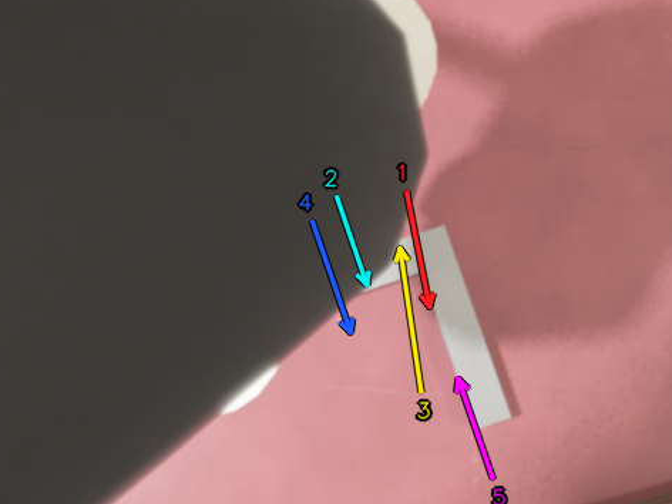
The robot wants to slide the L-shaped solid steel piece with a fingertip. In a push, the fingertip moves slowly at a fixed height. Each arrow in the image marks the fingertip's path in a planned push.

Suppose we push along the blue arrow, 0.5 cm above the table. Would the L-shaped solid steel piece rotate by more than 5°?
Yes.
